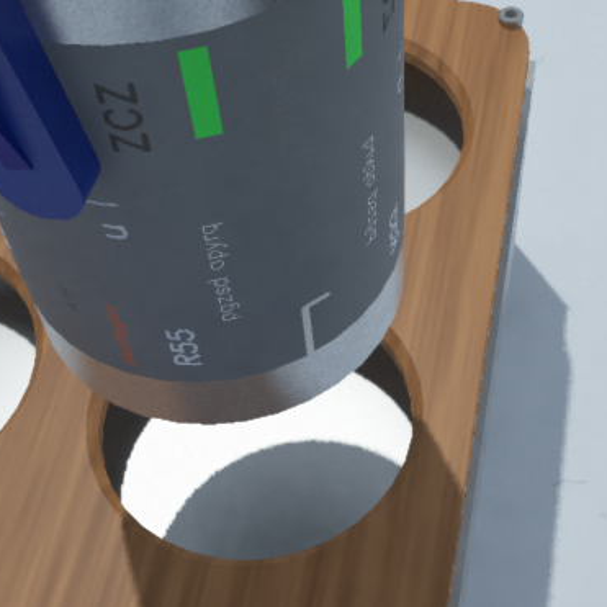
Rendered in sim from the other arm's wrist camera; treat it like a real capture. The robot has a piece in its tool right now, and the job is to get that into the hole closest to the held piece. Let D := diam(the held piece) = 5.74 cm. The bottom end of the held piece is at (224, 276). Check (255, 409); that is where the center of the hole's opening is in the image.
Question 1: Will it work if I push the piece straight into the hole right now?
Yes. It's lined up and straight, so slide it straight in.
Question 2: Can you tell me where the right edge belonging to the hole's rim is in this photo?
(407, 377)
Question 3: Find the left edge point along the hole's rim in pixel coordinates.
(97, 443)
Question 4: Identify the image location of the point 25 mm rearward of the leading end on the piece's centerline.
(201, 167)
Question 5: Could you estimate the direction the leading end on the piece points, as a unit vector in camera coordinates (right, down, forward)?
[0.02, 0.53, 0.85]
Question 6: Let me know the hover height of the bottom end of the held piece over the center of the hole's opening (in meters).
0.041
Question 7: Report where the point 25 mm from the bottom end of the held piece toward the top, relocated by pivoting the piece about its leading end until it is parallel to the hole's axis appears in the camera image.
(201, 167)
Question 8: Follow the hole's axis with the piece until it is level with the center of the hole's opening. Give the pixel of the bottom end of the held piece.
(253, 409)
